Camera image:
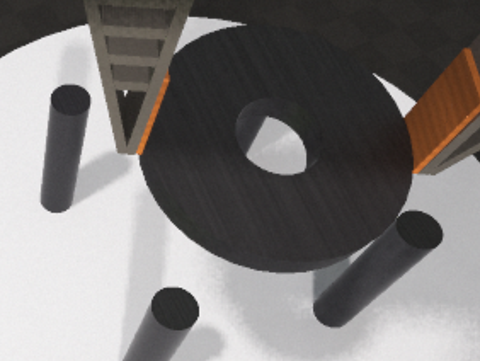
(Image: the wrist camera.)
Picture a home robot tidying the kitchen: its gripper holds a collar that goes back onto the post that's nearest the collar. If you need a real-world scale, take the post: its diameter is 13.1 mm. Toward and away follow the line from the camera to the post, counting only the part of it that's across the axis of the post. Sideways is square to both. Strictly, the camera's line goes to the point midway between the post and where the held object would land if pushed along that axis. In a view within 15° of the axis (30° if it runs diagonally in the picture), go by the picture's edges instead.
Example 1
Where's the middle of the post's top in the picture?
(175, 308)
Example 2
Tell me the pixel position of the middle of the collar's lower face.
(264, 152)
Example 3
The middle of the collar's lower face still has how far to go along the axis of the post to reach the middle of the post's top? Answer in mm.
70.0 mm
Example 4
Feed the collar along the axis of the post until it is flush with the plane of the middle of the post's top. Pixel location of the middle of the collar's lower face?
(175, 308)
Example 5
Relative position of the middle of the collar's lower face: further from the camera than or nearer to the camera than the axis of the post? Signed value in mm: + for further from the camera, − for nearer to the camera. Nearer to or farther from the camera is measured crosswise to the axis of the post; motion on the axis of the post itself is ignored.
0.0
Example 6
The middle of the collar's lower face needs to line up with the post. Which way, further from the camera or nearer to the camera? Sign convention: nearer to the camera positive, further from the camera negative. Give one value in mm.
0.0
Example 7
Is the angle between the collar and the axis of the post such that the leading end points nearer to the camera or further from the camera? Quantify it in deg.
4° further
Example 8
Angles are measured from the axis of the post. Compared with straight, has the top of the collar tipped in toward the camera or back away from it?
It has tipped 4 degrees in toward the camera.
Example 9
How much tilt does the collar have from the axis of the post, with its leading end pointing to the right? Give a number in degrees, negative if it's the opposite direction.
-6
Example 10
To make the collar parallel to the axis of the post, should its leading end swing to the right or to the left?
Right
